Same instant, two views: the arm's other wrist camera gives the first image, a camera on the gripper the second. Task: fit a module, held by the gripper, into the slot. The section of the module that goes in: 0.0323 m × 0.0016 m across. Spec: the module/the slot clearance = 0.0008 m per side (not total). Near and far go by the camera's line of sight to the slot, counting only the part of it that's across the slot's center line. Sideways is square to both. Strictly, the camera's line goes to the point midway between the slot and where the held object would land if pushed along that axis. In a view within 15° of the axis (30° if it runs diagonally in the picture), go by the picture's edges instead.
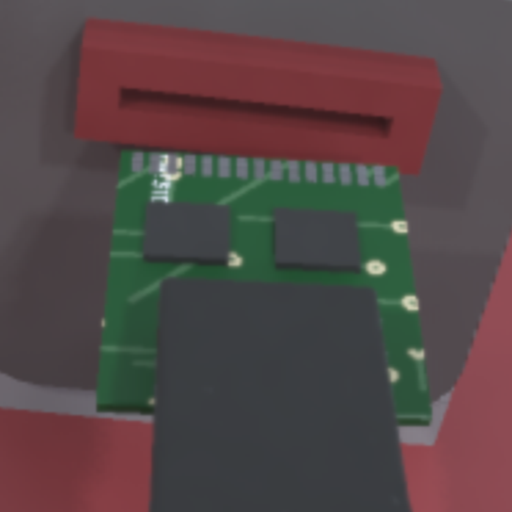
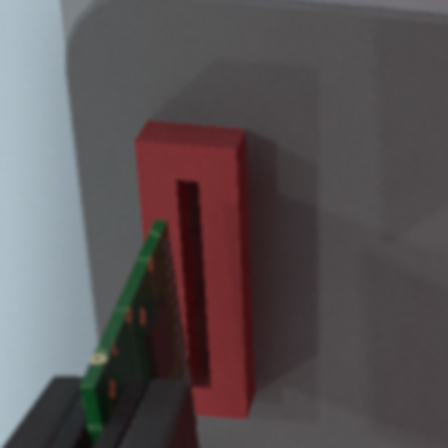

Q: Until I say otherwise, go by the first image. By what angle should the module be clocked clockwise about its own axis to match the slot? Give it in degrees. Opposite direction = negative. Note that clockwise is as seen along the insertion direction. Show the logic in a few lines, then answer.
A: Across its leading end, its midline runs from [121, 154] to [396, 170]
Matched to the slot, that would run from [121, 147] to [394, 177]
So it's rolled about 4° anticlockwise
Final answer: 4
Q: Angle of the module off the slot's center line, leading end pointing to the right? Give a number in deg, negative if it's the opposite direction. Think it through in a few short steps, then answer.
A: Leading end at [259, 162]
10 mm back along its center line: [260, 219]
If it were straight, that would be at [261, 216]
The difference has a component of 0.8 px to the left
At about 9.02 px/mm, that's 0.8 / 9.02 = 0.1 mm
Its rear end leans asin(0.1 / 10) = 1° that way, so its leading end points to the right
Final answer: 1
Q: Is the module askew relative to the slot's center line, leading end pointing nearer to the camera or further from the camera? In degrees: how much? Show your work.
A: Leading end at [259, 162]
10 mm back along its center line: [260, 219]
If it were straight, that would be at [261, 216]
The difference has a component of 2.7 px further from the camera
At about 7.06 px/mm, that's 2.7 / 7.06 = 0.4 mm
Its rear end leans asin(0.4 / 10) = 2° that way, so its leading end points nearer to the camera
Final answer: nearer, 2°
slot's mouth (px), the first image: [256, 113]
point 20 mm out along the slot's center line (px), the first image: [259, 215]
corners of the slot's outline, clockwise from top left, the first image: [120, 87], [393, 118], [388, 138], [118, 108]
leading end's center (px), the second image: [177, 326]
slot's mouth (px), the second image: [194, 289]
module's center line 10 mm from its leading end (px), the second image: [162, 366]
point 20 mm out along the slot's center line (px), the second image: [160, 366]
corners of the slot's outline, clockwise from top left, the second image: [175, 179], [199, 181], [211, 389], [190, 387]
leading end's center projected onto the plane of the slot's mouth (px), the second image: [194, 288]
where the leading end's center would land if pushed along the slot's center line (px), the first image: [257, 112]
